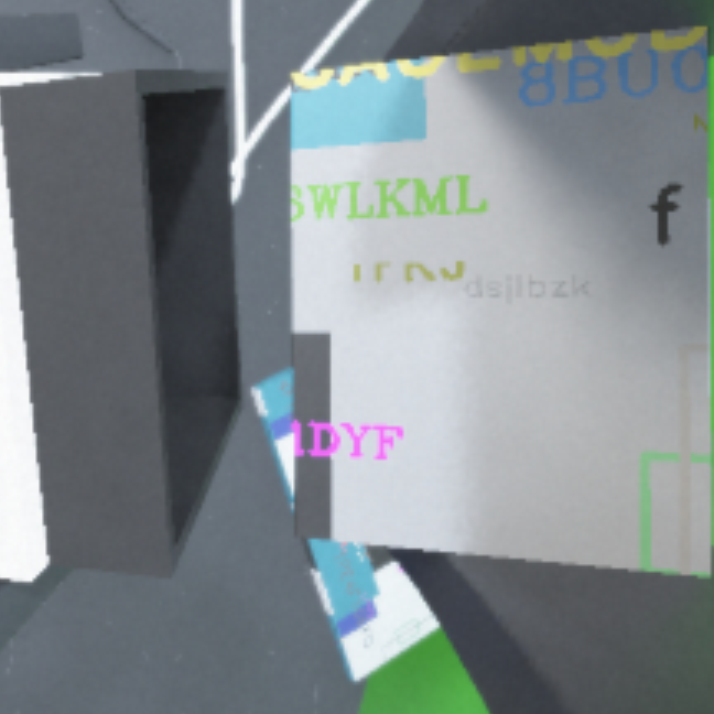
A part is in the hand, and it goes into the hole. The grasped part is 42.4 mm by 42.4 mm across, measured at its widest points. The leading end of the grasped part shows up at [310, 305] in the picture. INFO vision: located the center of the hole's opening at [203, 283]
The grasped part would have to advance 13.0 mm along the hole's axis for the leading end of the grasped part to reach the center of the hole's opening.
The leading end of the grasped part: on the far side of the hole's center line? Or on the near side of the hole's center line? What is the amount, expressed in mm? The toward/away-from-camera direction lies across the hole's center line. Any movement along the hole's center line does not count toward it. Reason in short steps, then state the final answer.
Leading end at [310, 305], hole at [203, 283]
Gap along the axis ≈ 13.0 mm
Pushed straight in, it lands at [196, 306]
Its miss has a component of 7.3 px to the near side
Scale that way ≈ 1.61 px/mm
Offset = 7.3 / 1.61 = 4.5 mm
Answer: Near side, 4.5 mm
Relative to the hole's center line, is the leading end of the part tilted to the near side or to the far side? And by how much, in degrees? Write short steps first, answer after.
If it were straight, the part would be seen about 86° from end-on
It's seen about 86° from end-on
Its rear end leans 86 - 86 = 0°
Answer: 0 degrees
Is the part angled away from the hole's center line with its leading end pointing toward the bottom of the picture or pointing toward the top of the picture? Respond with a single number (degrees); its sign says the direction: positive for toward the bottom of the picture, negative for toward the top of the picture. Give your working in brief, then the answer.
Leading end at [310, 305]
30 mm back along its center line: [627, 302]
If it were straight, that would be at [627, 302]
The difference has a component of 0.0 px toward the top of the picture
At about 9.98 px/mm, that's 0.0 / 9.98 = 0.0 mm
Its rear end leans asin(0.0 / 30) = 0° that way
Answer: 0
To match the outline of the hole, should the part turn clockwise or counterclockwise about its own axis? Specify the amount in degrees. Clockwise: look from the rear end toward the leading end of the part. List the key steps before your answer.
Across its leading end, its midline runs from [309, 119] to [312, 490]
Matched to the hole, that would run from [305, 116] to [315, 476]
So it's rolled about 14° clockwise
Answer: Counterclockwise, 14 degrees
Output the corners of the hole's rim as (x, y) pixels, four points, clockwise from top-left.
[142, 93], [225, 86], [240, 398], [174, 549]
